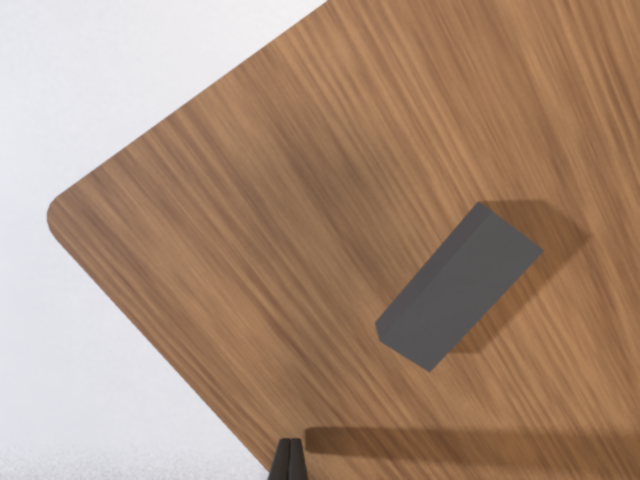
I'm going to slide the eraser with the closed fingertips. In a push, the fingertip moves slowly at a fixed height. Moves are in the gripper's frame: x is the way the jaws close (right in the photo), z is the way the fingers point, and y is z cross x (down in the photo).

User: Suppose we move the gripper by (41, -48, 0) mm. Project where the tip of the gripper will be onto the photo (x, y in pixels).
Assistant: (416, 327)

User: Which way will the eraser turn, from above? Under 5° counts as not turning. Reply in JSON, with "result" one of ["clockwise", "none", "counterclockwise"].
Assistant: {"result": "none"}
